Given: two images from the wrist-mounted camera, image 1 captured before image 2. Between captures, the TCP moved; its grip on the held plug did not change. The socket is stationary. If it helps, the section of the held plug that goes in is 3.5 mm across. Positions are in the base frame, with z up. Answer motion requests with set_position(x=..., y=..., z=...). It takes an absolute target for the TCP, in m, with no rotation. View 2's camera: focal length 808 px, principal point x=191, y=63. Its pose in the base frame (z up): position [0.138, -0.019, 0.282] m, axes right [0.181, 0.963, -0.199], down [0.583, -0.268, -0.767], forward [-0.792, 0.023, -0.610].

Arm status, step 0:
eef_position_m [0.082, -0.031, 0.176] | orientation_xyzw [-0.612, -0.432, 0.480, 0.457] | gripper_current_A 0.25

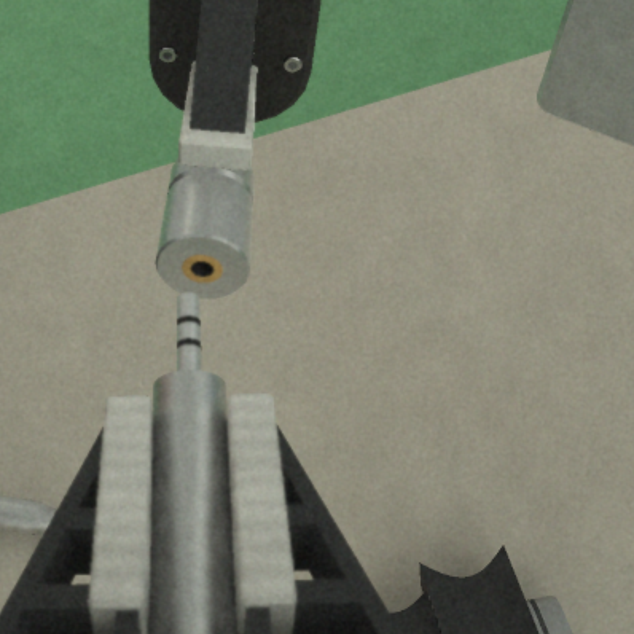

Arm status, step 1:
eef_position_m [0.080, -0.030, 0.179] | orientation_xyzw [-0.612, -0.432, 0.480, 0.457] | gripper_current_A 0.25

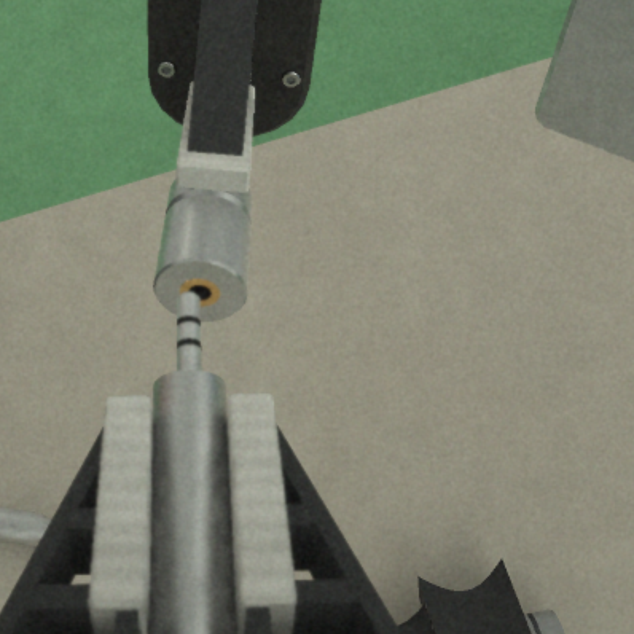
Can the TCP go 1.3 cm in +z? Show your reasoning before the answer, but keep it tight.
Now at [0.080, -0.030, 0.179]
Move by [0.000, 0.000, 0.013]
x: 0.080 + 0.000 = 0.080
y: -0.030 + 0.000 = -0.030
z: 0.179 + 0.013 = 0.192
=> set_position(x=0.080, y=-0.030, z=0.192)
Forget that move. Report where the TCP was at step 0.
[0.082, -0.031, 0.176]
